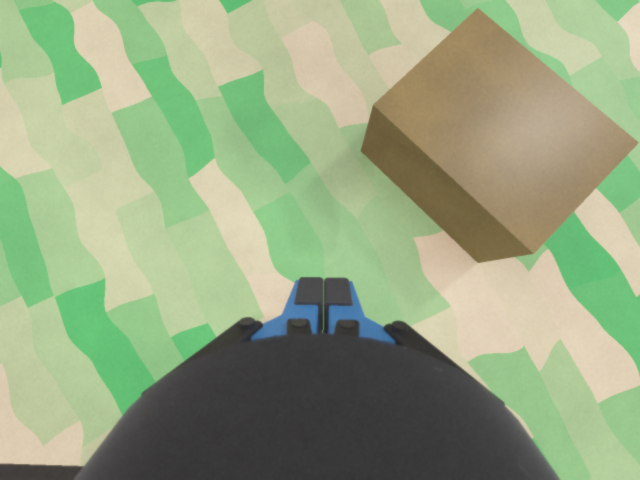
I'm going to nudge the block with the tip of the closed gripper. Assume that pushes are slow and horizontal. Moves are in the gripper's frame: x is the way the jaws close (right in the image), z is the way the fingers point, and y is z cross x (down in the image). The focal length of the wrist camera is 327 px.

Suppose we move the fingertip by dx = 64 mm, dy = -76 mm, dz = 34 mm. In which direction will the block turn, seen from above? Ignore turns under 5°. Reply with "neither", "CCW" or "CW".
CW

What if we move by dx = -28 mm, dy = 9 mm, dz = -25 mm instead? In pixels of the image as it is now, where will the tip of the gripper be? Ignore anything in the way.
[242, 356]

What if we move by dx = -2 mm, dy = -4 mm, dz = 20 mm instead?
[320, 274]
